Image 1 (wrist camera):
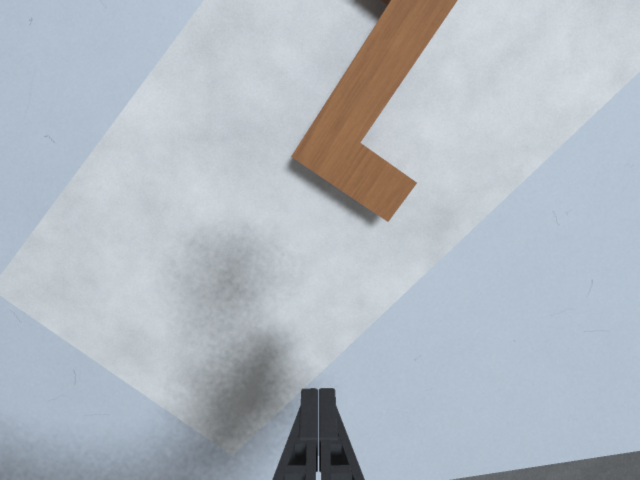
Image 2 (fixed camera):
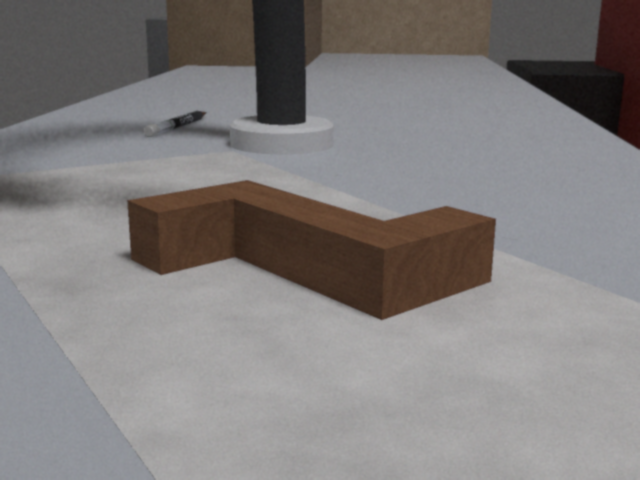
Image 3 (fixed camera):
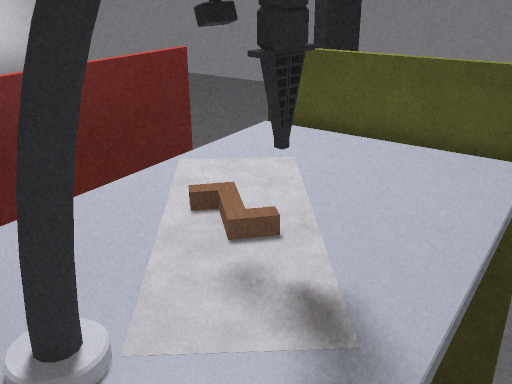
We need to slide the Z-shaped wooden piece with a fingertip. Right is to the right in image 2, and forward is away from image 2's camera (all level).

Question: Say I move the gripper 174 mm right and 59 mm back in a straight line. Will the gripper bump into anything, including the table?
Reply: No.
